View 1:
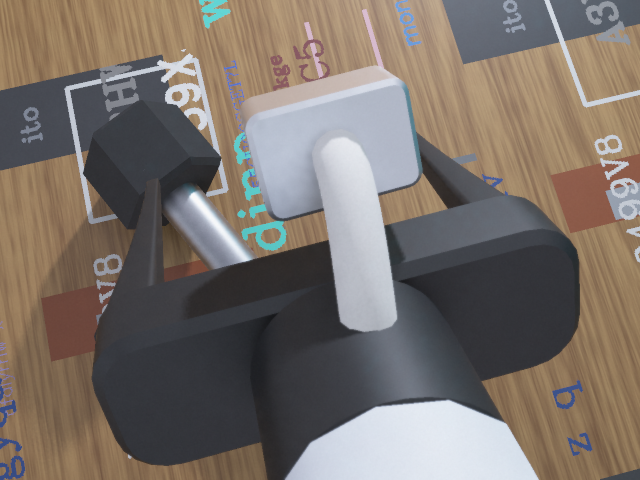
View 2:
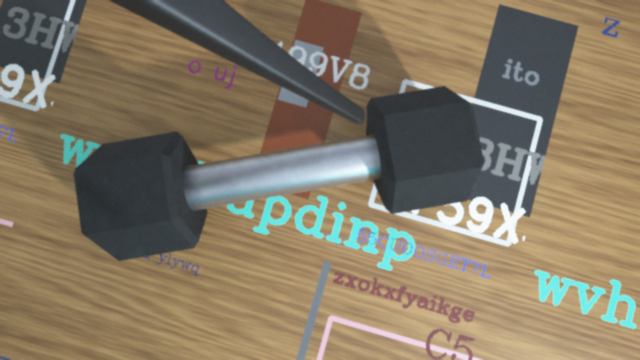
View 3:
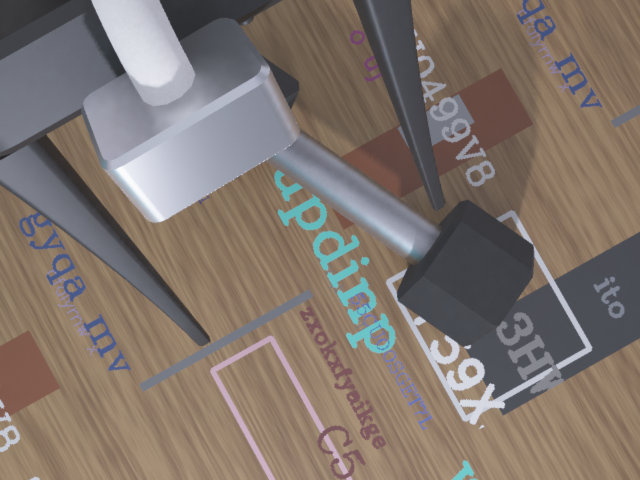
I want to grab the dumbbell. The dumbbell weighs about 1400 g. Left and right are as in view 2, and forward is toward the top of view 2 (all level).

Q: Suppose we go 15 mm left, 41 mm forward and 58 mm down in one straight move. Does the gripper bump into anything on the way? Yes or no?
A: No
